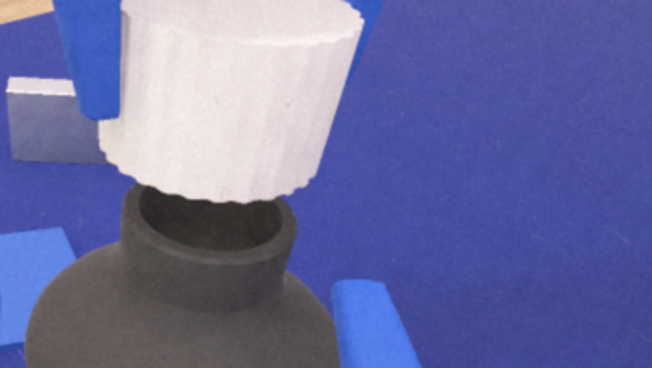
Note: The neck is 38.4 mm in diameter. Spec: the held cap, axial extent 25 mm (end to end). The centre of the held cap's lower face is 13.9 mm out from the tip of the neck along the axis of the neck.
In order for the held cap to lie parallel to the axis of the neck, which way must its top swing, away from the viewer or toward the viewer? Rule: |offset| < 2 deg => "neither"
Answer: neither
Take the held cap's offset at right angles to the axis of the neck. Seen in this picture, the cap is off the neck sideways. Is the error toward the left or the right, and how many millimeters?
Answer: Toward the left, 2.7 mm
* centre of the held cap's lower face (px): (208, 145)
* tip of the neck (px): (210, 209)
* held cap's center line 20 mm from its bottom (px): (227, 33)
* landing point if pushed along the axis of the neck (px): (197, 207)
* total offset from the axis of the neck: 2.7 mm
